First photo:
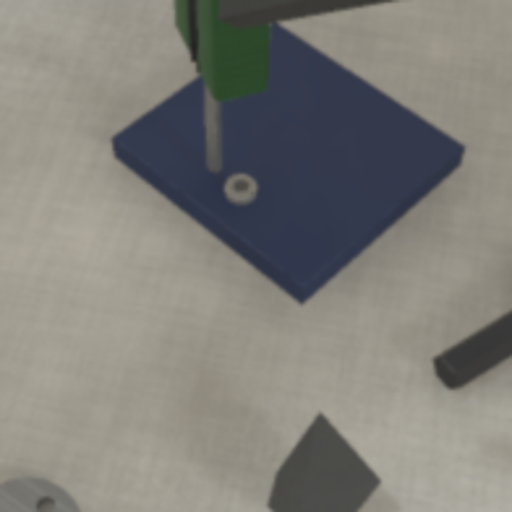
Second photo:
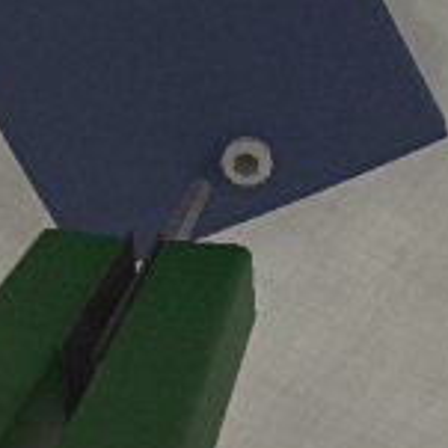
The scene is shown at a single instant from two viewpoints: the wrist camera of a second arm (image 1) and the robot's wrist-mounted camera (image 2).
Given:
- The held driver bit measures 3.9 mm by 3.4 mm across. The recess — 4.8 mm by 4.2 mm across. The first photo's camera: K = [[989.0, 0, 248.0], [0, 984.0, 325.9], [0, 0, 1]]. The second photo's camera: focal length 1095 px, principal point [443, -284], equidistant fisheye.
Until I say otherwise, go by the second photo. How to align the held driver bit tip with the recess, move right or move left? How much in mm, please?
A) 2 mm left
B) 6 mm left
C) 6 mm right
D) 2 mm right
C
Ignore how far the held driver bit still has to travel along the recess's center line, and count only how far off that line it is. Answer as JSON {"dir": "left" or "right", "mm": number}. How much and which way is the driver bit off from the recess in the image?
{"dir": "left", "mm": 6}
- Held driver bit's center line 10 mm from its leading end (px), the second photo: [187, 212]
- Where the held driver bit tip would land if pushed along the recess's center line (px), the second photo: [201, 186]
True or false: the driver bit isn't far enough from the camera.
False
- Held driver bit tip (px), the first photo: [214, 168]
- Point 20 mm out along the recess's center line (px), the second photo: [229, 219]
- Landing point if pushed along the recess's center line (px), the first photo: [214, 168]
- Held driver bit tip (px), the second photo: [201, 187]
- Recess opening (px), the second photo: [245, 164]
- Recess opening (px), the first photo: [240, 185]
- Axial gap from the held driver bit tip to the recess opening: 0 mm
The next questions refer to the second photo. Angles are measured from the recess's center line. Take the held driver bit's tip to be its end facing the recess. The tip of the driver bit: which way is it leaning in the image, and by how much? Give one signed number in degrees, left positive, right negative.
-3.2°
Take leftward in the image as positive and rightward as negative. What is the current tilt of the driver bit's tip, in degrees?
-3.2°
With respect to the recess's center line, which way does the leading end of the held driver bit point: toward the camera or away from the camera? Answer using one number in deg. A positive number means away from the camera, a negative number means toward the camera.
0.2
